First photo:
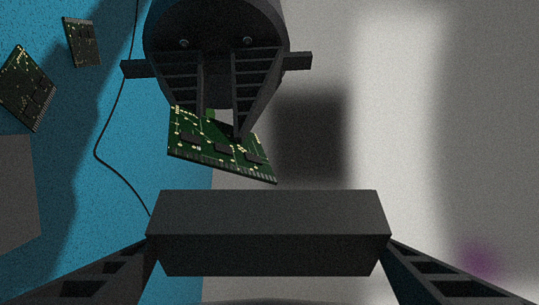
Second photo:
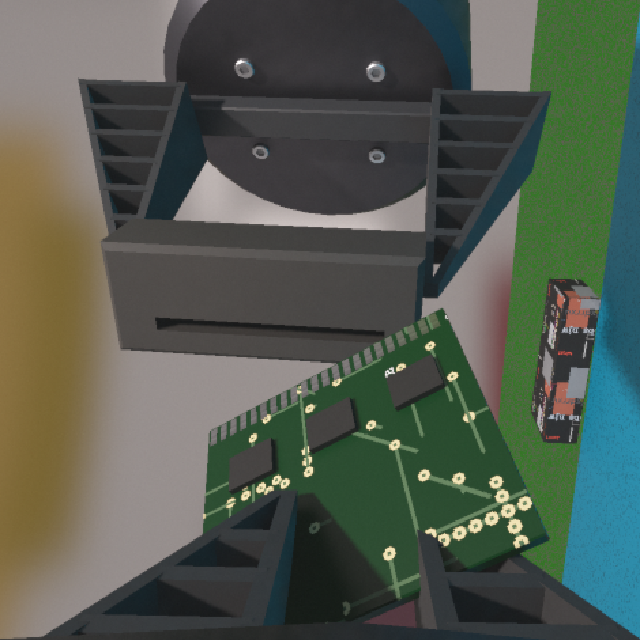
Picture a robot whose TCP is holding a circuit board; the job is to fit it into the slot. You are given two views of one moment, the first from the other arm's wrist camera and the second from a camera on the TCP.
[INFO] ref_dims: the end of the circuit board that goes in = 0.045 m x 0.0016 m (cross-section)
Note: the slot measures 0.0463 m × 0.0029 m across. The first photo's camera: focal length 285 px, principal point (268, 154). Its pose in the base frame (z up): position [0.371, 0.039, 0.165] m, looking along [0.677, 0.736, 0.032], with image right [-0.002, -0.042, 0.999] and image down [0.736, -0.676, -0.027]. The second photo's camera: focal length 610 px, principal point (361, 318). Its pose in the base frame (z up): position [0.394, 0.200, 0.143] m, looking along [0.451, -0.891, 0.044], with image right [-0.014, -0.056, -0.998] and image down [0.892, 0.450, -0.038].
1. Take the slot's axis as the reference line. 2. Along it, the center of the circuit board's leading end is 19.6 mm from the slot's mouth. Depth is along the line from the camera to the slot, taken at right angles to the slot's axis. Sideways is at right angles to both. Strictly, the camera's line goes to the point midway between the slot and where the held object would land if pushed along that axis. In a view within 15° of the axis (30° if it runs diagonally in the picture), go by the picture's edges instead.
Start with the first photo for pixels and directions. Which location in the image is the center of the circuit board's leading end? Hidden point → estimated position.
(227, 170)
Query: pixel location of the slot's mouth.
(264, 219)
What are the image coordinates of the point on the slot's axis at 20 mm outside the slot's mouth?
(265, 175)
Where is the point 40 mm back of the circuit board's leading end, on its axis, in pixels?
(216, 122)
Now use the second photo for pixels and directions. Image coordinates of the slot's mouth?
(268, 330)
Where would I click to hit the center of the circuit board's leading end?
(323, 373)
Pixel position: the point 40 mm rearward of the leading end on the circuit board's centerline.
(359, 601)
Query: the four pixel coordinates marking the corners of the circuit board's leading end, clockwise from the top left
(211, 429), (440, 307), (444, 314), (216, 434)
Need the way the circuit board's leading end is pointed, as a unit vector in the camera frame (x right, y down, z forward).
[-0.15, -0.58, 0.80]
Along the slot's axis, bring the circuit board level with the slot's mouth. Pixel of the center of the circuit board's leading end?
(339, 320)
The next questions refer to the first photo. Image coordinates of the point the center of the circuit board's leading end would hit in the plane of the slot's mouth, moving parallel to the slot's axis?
(221, 213)
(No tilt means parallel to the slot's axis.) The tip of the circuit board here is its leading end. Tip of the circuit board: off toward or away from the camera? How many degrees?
Toward, 10°
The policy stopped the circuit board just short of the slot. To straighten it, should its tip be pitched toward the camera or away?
Its tip should be pitched away from the camera.
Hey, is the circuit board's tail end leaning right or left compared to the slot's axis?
left
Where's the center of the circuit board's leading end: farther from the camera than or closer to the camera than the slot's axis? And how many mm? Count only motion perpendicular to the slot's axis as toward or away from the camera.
closer, 1.6 mm
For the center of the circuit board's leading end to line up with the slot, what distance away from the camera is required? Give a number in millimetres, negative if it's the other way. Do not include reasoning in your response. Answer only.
1.6
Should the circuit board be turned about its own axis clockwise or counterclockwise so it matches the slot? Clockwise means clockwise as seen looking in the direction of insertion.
clockwise
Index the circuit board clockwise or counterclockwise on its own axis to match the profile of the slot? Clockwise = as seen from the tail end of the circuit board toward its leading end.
clockwise
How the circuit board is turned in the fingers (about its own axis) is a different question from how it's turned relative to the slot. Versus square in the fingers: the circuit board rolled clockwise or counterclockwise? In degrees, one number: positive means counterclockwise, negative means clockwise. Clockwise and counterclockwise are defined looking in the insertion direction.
30
